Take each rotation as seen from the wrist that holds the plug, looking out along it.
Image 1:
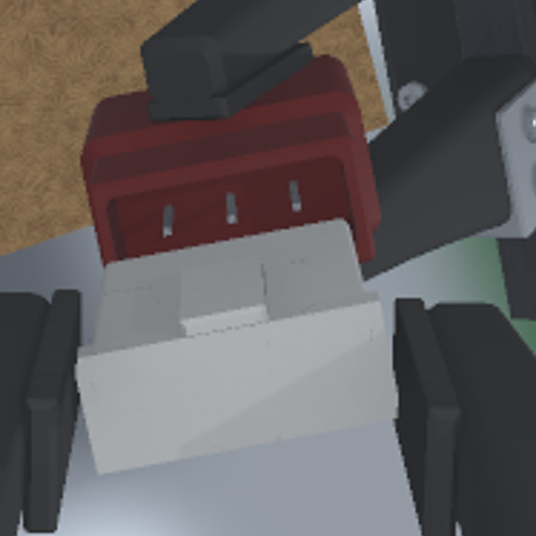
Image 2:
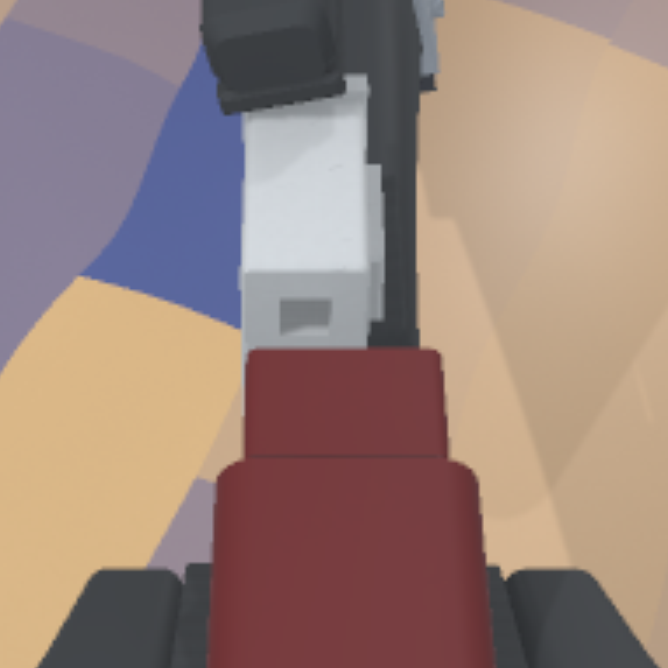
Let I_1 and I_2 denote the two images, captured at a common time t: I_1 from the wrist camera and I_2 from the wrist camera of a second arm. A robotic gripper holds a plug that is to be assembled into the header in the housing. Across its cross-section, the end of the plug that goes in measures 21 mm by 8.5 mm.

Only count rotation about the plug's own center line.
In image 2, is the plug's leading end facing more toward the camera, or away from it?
toward
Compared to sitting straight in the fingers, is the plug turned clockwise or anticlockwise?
anticlockwise
